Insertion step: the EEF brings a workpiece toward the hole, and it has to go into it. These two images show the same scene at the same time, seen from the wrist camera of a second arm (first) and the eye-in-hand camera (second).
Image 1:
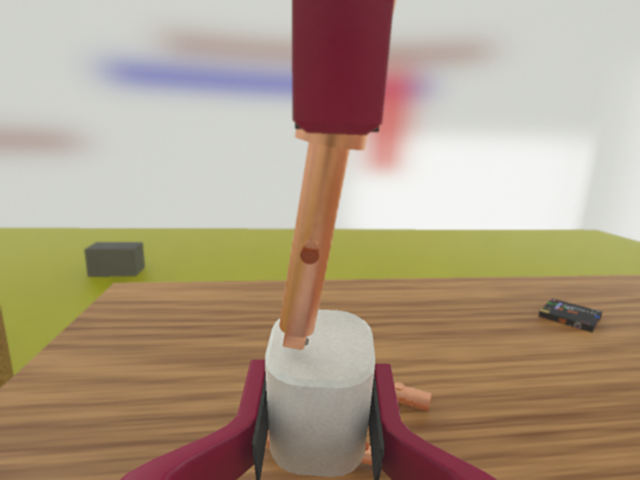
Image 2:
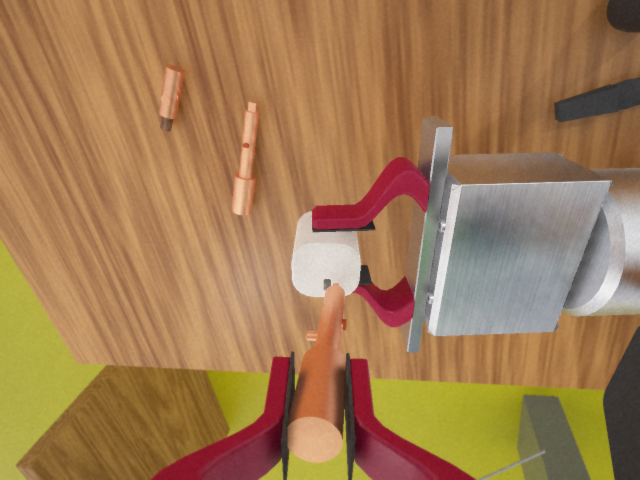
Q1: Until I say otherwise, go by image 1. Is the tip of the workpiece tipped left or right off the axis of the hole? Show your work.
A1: Tip at (293, 345)
30 mm back along its center line: (315, 221)
If it were straight, that would be at (292, 223)
The difference has a component of 23.7 px right
At about 5.1 px/mm, that's 23.7 / 5.1 = 4.6 mm
Its rear end leans asin(4.6 / 30) = 9° that way, so its tip points left
Answer: left
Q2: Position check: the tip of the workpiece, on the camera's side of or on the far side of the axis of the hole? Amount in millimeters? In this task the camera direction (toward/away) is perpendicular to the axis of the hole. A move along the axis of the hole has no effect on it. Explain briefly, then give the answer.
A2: Image 1: tip at (293, 345), hole at (296, 340)
Image 2: tip at (336, 288), hole at (327, 284)
Let g be the gap along the axis, d the offset away from image 1's camera, and s the offset to the right in image 1
s ≈ -0.8 mm
In image 1 it looks -1.0 mm out along the axis: 0.76 g + 0.65 d = -1.0
In image 2 it looks 3.5 mm across the axis (right is positive): -1.0 d - 0.09 s = 3.5
Solving: g = 1.6 mm, d = -3.4 mm
Answer: camera's side, 3.4 mm
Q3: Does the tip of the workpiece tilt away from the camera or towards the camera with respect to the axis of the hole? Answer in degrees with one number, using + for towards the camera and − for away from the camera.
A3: 5
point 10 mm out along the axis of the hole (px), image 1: (296, 305)
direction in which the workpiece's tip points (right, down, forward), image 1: [-0.17, 0.92, 0.34]
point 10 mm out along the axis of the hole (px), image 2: (327, 300)
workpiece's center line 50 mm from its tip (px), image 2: (322, 376)
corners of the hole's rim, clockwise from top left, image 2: (323, 278), (331, 279), (330, 290), (323, 290)
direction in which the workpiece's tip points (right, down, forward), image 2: [0.11, -0.35, 0.93]
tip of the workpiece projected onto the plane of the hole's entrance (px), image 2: (336, 285)
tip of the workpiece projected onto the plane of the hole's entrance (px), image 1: (293, 351)
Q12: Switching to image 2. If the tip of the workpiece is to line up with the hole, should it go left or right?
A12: left
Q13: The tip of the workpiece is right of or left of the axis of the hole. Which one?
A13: right
